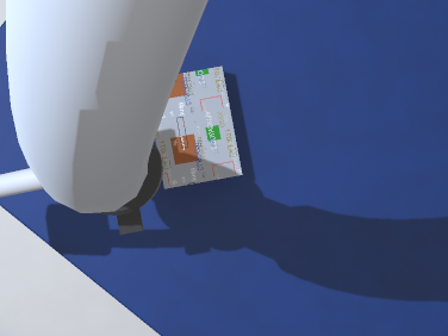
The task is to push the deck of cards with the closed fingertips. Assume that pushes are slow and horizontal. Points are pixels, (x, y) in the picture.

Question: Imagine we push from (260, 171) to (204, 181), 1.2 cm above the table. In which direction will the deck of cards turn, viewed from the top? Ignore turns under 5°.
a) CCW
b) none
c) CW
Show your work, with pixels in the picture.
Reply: In the picture, it goes mostly left.
The center of mass is at (193, 128).
The push's line passes below the center of mass.
Pushing left, below the center of mass, turns it clockwise.
Answer: c
